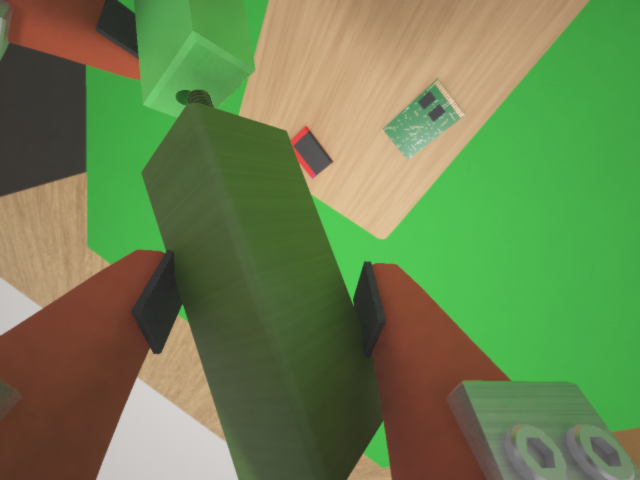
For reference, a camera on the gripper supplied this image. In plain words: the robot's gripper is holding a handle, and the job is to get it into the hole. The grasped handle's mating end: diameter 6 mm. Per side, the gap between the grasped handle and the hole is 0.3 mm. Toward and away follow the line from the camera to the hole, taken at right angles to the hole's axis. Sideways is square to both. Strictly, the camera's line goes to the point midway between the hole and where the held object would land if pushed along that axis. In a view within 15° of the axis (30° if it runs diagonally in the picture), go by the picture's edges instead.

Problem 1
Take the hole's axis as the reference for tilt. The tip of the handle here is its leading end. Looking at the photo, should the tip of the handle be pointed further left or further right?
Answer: It should be pointed further right.
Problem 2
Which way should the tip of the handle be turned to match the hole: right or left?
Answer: Right
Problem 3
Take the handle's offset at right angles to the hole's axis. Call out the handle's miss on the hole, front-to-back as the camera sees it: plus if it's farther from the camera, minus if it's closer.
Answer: -7.5 mm
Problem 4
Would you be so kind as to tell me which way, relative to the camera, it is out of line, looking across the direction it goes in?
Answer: Toward the camera
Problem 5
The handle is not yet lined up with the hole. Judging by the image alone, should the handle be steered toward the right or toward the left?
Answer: Toward the left
